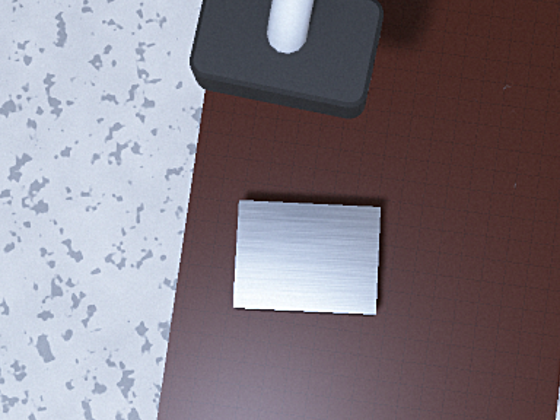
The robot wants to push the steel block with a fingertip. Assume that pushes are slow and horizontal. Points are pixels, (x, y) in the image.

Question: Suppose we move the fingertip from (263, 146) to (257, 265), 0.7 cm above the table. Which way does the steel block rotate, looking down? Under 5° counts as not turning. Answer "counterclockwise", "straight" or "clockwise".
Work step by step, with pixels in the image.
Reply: In the image, it goes mostly down.
The center of mass is at (307, 259).
The push's line passes left of the center of mass.
Pushing down, left of the center of mass, turns it counterclockwise.
Answer: counterclockwise
